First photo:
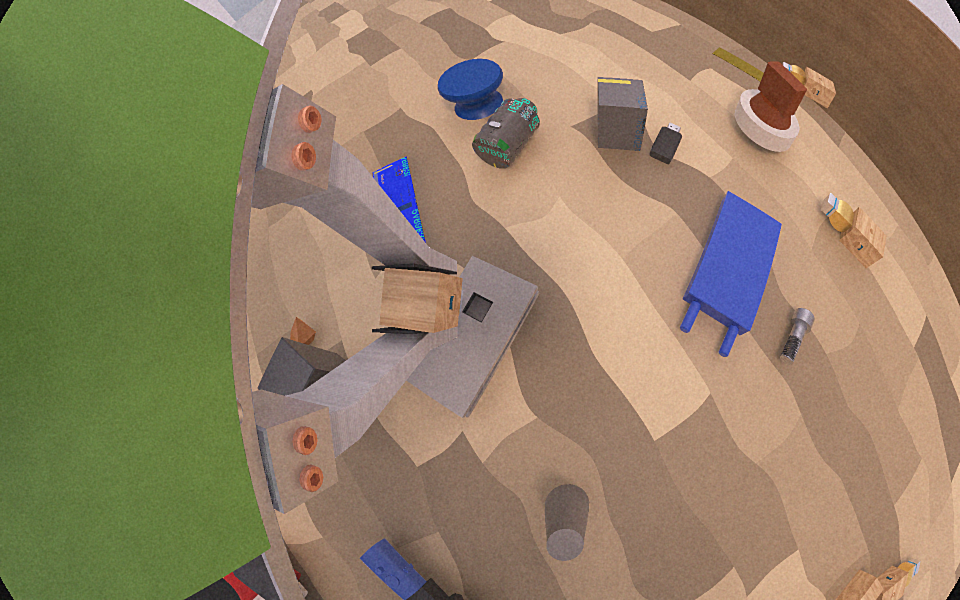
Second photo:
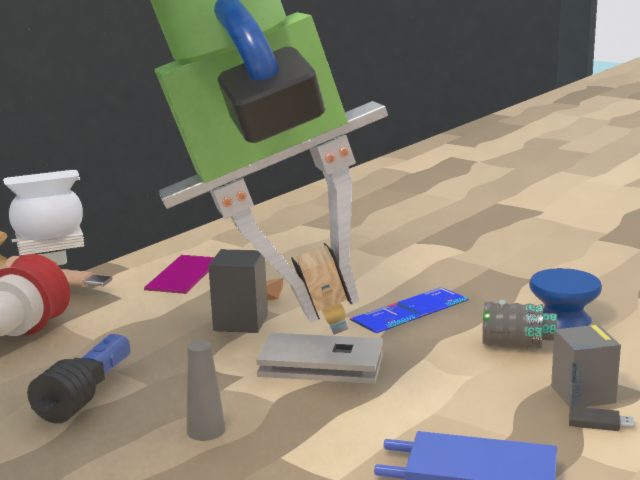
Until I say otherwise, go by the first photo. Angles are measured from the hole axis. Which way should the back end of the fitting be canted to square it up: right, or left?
It should be canted left.
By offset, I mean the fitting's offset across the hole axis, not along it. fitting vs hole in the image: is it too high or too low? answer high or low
high
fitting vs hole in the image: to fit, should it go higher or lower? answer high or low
low
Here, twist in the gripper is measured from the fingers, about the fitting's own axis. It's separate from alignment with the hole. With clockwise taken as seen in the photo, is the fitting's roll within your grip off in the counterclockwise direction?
No
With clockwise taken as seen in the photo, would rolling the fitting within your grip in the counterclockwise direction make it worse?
No
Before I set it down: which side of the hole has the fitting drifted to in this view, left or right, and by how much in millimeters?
Left, 9 millimeters
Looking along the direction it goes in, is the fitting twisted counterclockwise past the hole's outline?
Yes.
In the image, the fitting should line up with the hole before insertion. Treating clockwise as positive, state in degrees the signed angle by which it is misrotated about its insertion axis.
-21°
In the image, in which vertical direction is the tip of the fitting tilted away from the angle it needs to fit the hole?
Up
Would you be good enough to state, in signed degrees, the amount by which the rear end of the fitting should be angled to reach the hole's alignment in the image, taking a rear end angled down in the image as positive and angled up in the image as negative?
-17°
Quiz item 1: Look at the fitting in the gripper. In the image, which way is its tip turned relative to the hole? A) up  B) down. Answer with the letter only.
A
